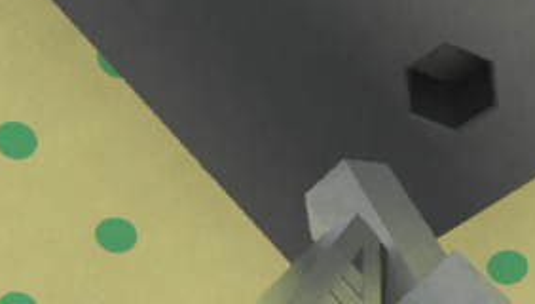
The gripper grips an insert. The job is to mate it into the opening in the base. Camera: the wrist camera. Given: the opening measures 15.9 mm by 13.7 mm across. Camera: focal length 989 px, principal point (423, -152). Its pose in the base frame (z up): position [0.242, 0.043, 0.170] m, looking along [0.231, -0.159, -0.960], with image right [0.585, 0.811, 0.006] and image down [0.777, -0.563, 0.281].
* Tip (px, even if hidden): (347, 196)
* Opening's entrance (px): (450, 89)
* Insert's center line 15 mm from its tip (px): (385, 263)
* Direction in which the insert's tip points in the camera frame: [-0.42, -0.32, 0.85]
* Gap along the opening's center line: 13.9 mm
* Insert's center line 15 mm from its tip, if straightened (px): (340, 263)
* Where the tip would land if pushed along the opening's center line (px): (353, 144)

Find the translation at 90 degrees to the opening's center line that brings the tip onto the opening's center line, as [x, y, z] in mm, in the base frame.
[1.2, 18.9, 0.0]

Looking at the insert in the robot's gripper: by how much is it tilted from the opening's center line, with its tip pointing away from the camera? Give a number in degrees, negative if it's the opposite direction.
-4

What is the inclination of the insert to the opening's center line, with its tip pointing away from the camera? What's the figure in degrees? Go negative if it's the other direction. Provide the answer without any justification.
-4

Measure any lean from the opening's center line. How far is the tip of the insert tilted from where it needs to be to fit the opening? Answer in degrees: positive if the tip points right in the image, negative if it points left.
-25°

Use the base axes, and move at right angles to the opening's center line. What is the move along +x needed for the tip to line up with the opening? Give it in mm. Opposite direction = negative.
1.2

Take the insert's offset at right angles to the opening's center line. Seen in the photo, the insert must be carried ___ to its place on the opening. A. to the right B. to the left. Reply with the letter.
A

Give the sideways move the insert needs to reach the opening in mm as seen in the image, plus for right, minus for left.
+15.7 mm

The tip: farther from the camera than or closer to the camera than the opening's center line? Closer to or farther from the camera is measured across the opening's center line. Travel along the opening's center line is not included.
Farther

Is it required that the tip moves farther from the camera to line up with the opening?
No
